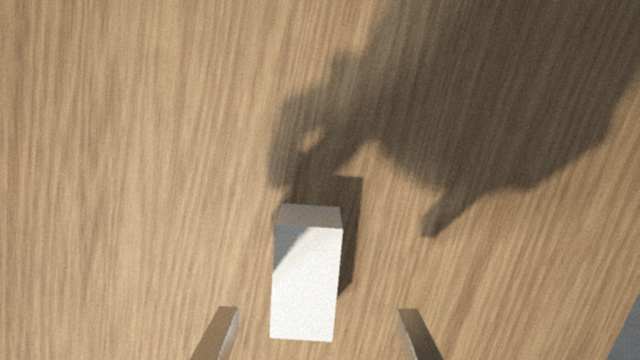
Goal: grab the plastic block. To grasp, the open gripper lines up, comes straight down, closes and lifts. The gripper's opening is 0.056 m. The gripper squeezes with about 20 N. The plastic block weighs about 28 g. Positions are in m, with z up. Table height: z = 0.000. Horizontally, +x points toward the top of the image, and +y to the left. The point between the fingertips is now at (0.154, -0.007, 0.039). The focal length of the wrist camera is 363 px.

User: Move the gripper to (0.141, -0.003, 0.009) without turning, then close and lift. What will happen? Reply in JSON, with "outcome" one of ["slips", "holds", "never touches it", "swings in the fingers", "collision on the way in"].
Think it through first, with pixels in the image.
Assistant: Open fingertips: (247, 302) and (374, 303)
Their height above the table: 0.009 m
Way in: clear.
The fingers overlap it by 0.016 m from their tips.
Width at the pads: 0.024 m
Once gripped, the pads press on it head-on.
Weight: about 28 g
Center of mass: (306, 269), 0.018 m horizontally from the middle of where it's gripped
The pads can hold that.
Answer: {"outcome": "holds"}
